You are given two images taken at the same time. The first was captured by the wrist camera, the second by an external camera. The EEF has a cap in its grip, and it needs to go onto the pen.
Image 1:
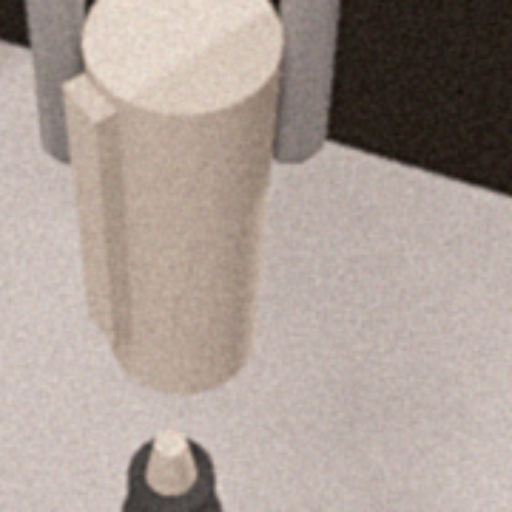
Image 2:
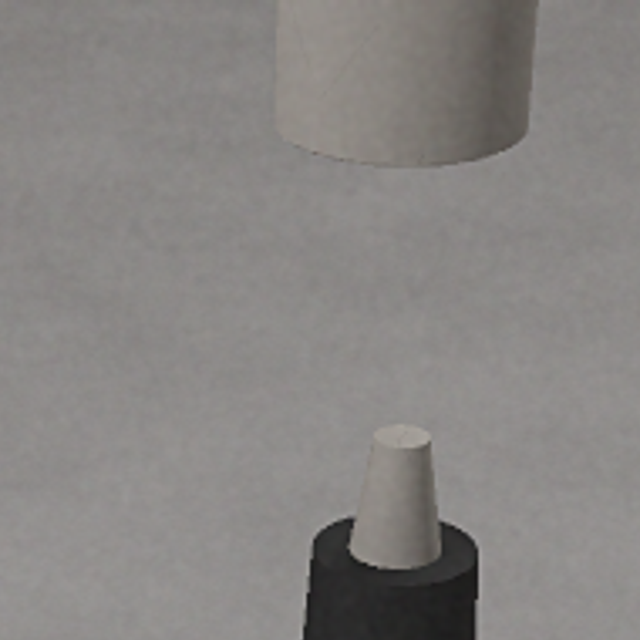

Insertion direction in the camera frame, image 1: [0.00, 0.46, 0.89]
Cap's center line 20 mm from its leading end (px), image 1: (182, 235)
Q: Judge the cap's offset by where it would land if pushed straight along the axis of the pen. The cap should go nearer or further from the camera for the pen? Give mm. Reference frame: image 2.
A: Further, 2.2 mm.
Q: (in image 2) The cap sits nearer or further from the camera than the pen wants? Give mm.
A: Nearer, 2.2 mm.
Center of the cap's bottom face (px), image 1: (182, 333)
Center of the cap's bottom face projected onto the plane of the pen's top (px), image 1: (182, 429)
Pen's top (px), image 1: (170, 443)
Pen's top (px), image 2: (402, 436)
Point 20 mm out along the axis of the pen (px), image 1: (169, 368)
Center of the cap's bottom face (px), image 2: (400, 126)
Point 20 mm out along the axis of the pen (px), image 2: (418, 183)
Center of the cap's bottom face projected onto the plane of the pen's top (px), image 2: (380, 447)
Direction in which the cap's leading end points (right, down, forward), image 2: [0.01, 0.85, 0.52]
